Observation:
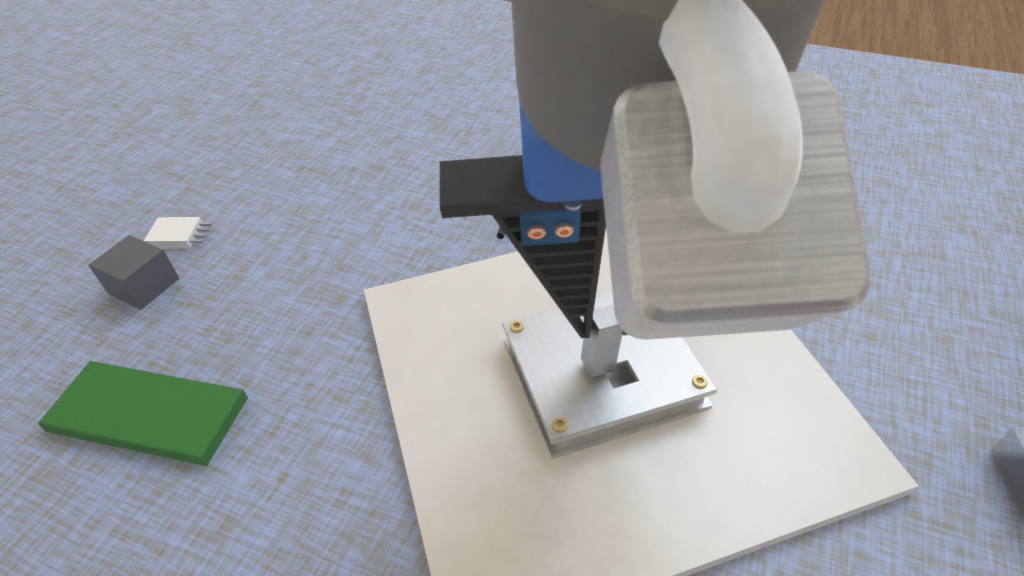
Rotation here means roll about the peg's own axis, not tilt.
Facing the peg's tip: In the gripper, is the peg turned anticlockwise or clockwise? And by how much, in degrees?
17 degrees clockwise
